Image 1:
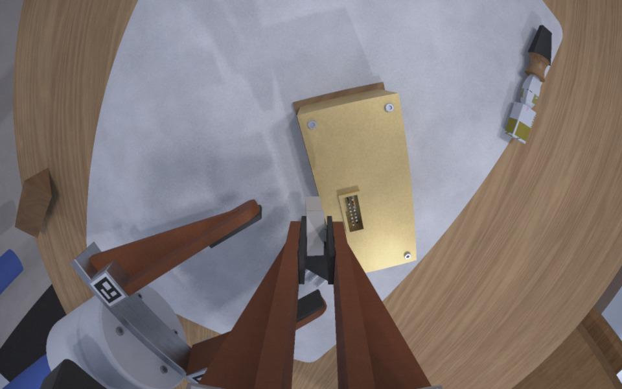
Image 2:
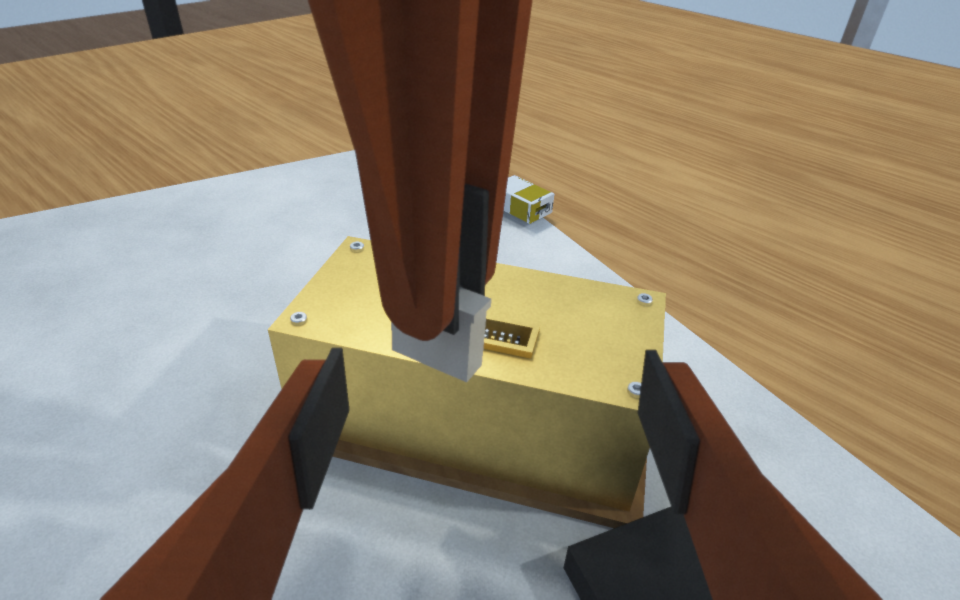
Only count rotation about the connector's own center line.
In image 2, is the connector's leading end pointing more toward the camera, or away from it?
away
